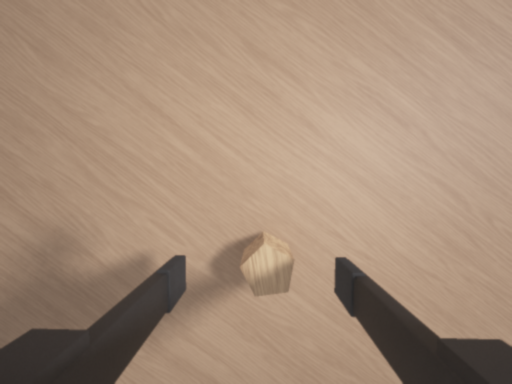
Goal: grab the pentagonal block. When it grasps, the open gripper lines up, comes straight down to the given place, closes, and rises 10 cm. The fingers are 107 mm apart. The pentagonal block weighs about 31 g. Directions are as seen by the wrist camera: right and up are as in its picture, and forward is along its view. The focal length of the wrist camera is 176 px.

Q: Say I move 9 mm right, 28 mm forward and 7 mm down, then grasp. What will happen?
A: It's held firmly, and lifts cleanly.
